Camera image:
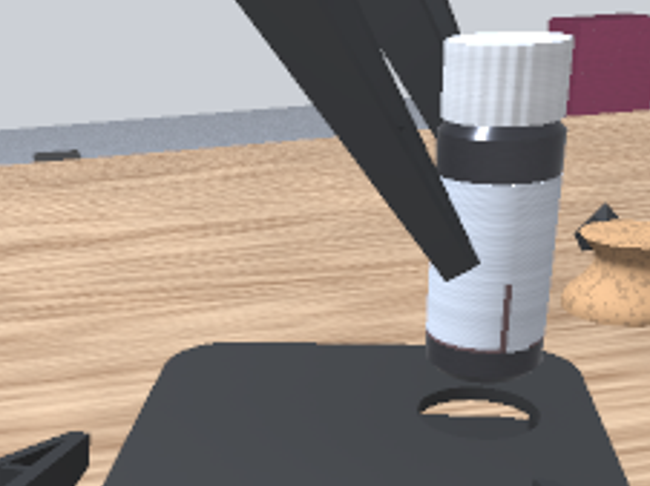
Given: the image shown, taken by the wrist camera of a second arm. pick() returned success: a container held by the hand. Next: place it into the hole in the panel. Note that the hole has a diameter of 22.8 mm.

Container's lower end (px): [481, 364]
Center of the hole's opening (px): [478, 411]
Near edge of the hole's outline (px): [475, 439]
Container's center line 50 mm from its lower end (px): [505, 81]
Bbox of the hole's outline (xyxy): [417, 387, 540, 439]
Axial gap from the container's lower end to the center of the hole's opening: 10.2 mm
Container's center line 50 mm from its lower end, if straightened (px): [505, 81]
